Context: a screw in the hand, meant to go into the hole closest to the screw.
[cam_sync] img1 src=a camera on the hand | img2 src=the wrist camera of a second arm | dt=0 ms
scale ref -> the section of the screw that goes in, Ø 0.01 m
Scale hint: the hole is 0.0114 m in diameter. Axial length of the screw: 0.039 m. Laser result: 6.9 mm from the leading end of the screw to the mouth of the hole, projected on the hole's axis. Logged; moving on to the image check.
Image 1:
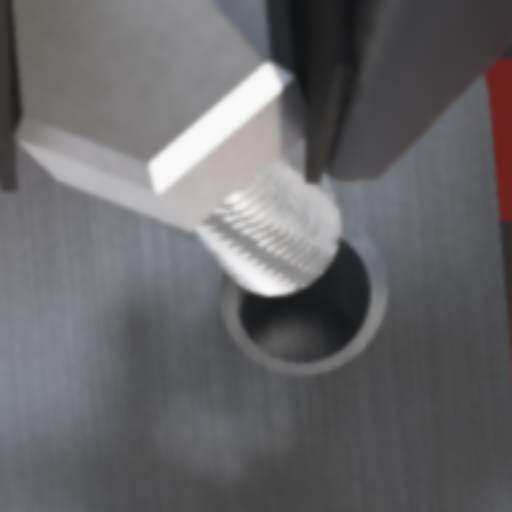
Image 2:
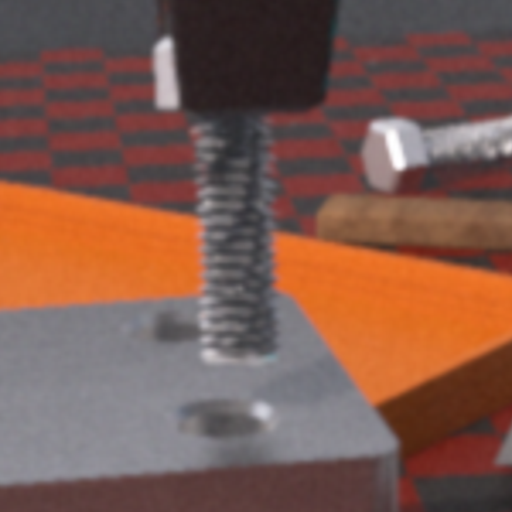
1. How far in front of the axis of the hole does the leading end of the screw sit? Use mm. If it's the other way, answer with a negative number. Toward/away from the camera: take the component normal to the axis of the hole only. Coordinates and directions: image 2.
-2

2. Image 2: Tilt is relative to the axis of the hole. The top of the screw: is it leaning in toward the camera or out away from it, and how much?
Out away from the camera, 11 degrees

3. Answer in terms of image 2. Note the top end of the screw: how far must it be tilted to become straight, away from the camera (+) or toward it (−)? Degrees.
-11°

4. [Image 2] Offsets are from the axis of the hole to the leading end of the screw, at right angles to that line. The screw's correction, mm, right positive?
-2 mm

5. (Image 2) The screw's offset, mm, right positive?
2 mm
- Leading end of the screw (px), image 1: x=279, y=233
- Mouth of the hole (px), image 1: x=303, y=291
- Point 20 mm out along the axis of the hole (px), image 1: x=305, y=210
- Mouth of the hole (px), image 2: x=223, y=418
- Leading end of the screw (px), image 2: x=242, y=358
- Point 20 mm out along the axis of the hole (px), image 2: x=220, y=260
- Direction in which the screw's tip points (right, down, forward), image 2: [0.06, 0.98, 0.18]
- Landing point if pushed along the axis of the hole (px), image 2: x=243, y=412
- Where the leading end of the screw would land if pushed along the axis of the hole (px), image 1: x=280, y=260
